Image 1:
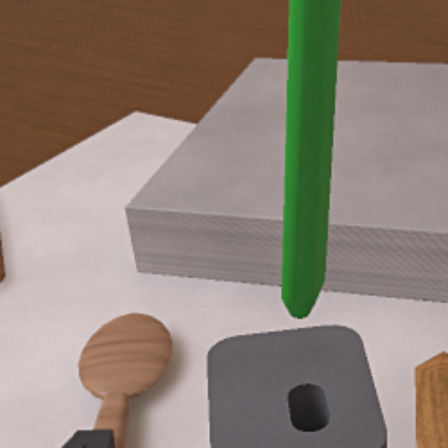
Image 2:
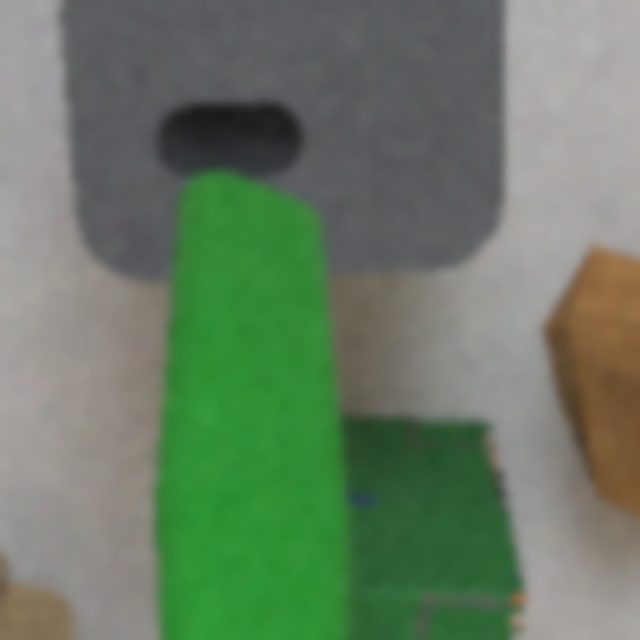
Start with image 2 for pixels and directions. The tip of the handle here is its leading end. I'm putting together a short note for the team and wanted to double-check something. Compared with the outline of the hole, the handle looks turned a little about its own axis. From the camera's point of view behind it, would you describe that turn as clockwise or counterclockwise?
Clockwise
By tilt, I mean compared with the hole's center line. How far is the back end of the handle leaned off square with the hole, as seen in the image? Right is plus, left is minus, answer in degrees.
2°
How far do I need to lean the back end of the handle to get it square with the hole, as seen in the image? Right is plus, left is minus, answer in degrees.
-2°
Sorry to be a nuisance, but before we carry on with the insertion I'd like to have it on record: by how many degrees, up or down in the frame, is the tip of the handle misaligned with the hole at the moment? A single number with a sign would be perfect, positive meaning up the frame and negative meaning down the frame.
+6°
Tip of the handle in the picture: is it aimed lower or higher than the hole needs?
higher
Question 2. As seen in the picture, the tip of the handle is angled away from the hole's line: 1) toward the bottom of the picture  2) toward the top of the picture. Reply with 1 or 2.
2
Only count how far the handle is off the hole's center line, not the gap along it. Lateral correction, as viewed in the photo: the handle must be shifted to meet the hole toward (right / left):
Left
